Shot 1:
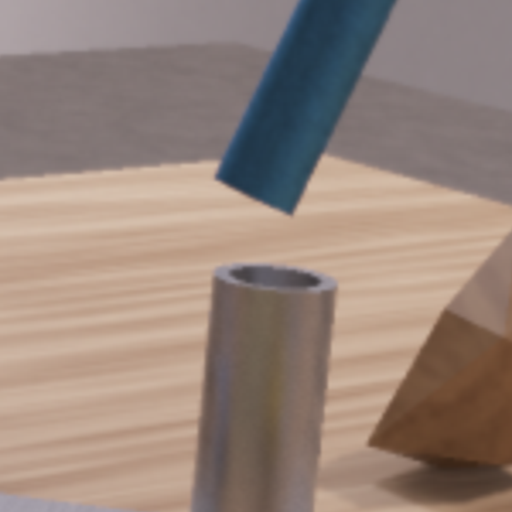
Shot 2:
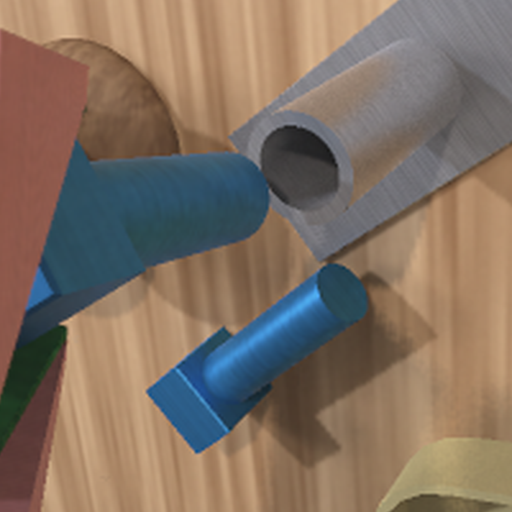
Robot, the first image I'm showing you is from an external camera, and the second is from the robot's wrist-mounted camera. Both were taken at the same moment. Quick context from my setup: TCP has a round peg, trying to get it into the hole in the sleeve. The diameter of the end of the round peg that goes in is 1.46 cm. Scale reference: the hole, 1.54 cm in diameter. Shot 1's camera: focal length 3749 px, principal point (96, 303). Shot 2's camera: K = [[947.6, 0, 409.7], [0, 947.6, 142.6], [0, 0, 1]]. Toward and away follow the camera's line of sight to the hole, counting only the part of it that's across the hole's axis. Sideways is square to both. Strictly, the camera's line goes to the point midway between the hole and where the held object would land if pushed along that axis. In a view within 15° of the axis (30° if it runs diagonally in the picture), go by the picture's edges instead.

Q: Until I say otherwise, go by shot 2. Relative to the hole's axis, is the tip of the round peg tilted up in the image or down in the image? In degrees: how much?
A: down, 10°

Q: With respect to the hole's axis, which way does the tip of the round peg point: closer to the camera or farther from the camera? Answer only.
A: farther

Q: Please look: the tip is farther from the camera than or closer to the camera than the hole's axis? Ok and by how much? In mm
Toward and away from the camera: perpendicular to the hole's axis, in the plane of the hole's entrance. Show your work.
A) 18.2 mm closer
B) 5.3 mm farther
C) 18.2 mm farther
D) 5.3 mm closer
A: Shot 2: tip at (227, 197), hole at (299, 169)
Shot 1: tip at (252, 197), hole at (275, 277)
Let g be the gap along the axis, d the offset away from shot 2's camera, and s the offset downward in shot 2
s ≈ -2.8 mm
In shot 2 it looks 11.8 mm out along the axis: 0.63 g + 0.78 d + 0.01 s = 11.8
In shot 1 it looks 12.7 mm out along the axis: 0.98 g + 0.03 d - 0.21 s = 12.7
Solving: g = 12.2 mm, d = 5.3 mm
Answer: B
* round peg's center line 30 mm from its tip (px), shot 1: (333, 31)
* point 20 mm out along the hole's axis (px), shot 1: (287, 157)
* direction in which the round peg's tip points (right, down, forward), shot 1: [-0.43, 0.90, 0.09]
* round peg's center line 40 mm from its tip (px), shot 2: (76, 224)
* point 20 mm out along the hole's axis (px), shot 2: (229, 217)
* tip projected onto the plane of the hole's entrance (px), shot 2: (269, 169)
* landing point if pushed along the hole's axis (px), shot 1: (245, 269)
